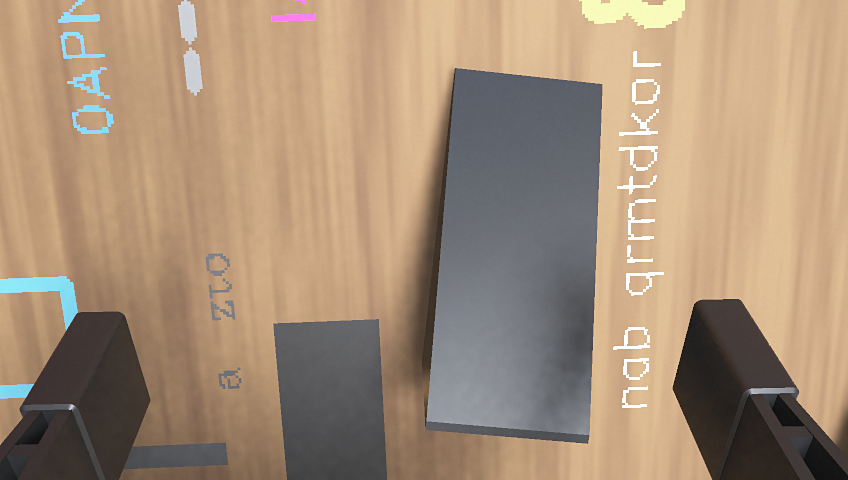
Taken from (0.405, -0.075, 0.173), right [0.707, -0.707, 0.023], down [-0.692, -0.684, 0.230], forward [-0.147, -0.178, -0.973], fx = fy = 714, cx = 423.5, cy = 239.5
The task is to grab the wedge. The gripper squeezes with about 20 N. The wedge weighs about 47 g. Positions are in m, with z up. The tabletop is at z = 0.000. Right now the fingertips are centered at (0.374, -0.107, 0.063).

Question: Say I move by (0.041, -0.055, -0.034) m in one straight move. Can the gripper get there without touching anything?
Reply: No

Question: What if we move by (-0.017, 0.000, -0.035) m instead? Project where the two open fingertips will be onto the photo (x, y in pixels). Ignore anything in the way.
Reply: (149, 345) and (562, 337)
